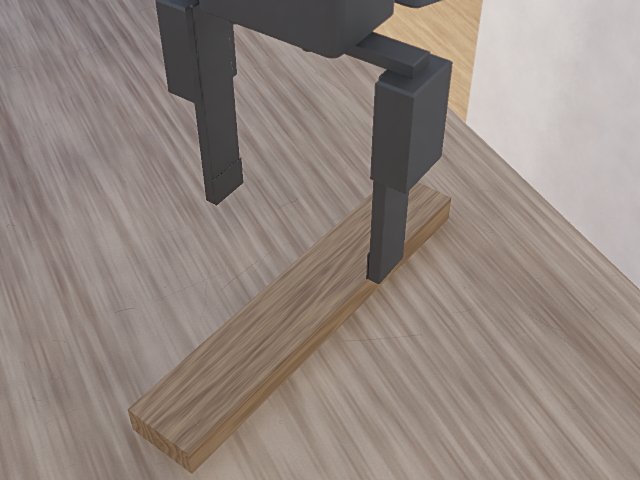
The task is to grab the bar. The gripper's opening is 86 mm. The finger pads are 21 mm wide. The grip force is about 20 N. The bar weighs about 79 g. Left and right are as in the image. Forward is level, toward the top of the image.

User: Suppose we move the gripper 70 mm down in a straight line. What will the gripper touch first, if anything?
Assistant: The table
